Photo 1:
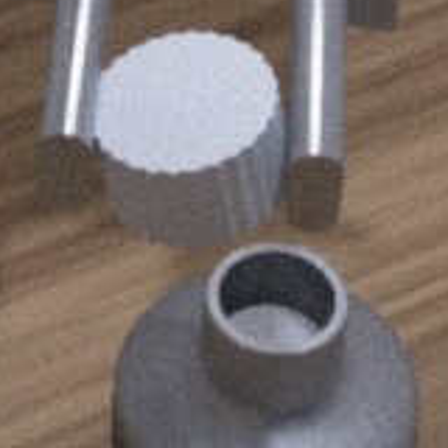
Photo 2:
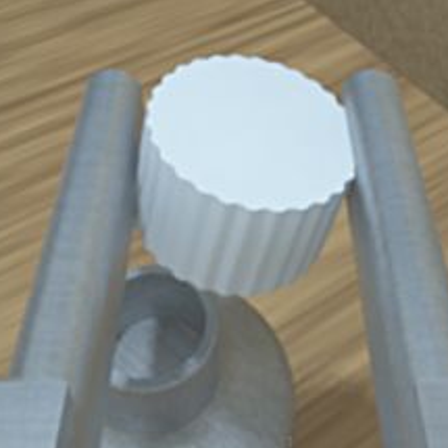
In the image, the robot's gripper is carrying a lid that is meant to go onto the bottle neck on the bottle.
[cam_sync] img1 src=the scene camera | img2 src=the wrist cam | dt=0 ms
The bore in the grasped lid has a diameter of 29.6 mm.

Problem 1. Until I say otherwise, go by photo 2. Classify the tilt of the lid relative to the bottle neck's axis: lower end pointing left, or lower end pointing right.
left
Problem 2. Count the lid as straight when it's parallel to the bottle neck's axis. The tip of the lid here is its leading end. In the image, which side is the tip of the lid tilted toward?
Left
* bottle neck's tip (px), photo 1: (277, 297)
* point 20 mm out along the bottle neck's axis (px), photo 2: (141, 261)
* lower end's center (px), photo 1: (199, 176)
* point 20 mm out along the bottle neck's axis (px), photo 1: (284, 229)
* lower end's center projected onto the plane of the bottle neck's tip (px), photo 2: (231, 318)
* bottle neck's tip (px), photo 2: (149, 322)
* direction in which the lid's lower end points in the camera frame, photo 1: [0.19, 0.76, 0.62]
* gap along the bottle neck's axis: 33.7 mm
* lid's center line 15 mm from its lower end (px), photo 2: (247, 148)
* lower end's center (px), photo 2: (230, 208)
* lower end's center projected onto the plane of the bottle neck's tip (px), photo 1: (190, 293)
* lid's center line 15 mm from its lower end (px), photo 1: (187, 121)
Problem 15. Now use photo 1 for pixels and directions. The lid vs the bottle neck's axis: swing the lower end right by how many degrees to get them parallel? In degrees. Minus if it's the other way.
-12
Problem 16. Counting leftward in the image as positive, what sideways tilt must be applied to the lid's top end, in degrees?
-12°
